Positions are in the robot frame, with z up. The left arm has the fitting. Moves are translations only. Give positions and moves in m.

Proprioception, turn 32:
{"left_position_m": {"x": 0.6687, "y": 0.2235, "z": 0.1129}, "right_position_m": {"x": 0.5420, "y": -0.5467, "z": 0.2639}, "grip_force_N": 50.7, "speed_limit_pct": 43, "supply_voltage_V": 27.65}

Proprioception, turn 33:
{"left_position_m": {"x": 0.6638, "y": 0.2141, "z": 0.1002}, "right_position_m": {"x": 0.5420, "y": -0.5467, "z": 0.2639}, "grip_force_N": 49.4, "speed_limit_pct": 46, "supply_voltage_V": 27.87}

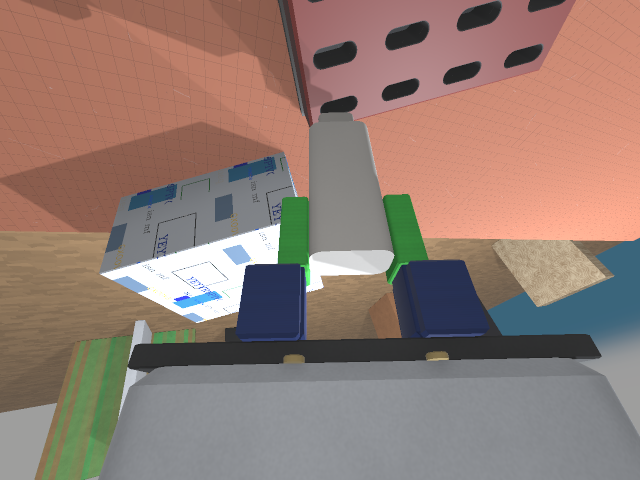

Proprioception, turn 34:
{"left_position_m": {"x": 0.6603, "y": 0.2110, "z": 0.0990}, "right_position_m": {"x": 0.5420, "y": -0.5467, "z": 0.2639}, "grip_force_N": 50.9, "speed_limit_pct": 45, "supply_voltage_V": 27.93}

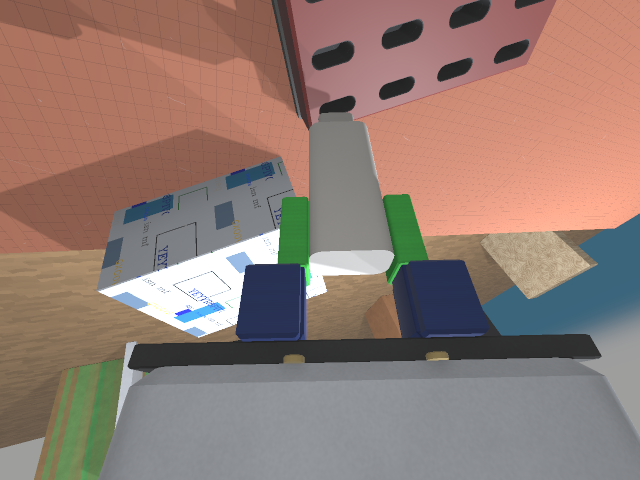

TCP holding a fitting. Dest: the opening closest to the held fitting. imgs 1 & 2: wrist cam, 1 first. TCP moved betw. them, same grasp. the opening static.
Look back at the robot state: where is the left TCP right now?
{"x": 0.6603, "y": 0.2110, "z": 0.0990}
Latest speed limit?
45%
